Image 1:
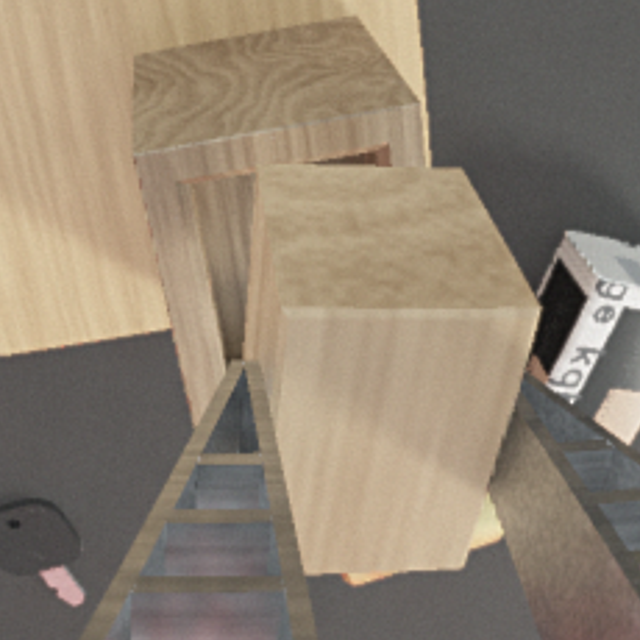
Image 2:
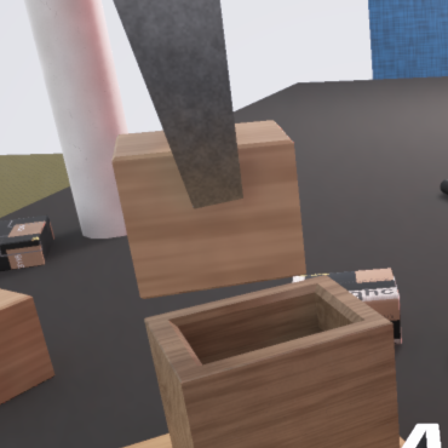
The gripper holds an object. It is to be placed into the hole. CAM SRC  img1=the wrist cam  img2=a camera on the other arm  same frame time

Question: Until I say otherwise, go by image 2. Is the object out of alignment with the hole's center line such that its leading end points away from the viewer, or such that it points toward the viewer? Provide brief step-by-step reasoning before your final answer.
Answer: If it were straight, the object would be seen about 71° from end-on
It's seen about 69° from end-on
Its back end leans 71 - 69 = 2° toward the viewer, so its leading end points away from the viewer
Answer: Away
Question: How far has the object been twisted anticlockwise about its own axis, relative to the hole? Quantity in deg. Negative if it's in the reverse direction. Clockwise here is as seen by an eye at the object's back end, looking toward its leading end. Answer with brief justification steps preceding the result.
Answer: Across its leading end, its midline runs from (144, 279) to (293, 257)
Matched to the hole, that would run from (146, 284) to (289, 253)
So it's rolled about 12° clockwise
Answer: -12
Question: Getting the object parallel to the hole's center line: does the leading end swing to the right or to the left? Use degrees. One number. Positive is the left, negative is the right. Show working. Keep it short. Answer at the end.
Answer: Leading end at (221, 268)
10 mm back along its center line: (216, 234)
If it were straight, that would be at (215, 234)
The difference has a component of 0.4 px to the right
At about 3.7 px/mm, that's 0.4 / 3.7 = 0.1 mm
Its back end leans asin(0.1 / 10) = 1° that way, so its leading end points to the left
Answer: -1
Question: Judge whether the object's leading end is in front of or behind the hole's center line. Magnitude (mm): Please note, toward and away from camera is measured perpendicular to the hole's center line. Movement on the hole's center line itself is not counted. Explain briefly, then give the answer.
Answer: Image 2: leading end at (221, 268), hole at (264, 319)
Image 1: leading end at (344, 293), hole at (301, 288)
Let g be the gap along the axis, d the offset away from image 2's camera, and s the offset to the right in image 2
s ≈ -9.9 mm
In image 2 it looks 16.1 mm out along the axis: 0.91 g + 0.4 d + 0.01 s = 16.1
In image 1 it looks 6.1 mm across the axis (right is positive): 0.93 d - 0.36 s = 6.1
Solving: g = 16.6 mm, d = 2.7 mm
Answer: 2.7 mm behind
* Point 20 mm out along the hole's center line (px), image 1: (319, 359)
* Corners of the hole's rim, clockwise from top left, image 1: (189, 189), (378, 155), (395, 373), (231, 403)
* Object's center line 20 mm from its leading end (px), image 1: (365, 375)
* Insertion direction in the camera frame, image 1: [0.00, -0.47, 0.88]
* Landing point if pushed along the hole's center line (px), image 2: (229, 321)
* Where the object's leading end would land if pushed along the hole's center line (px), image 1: (325, 239)
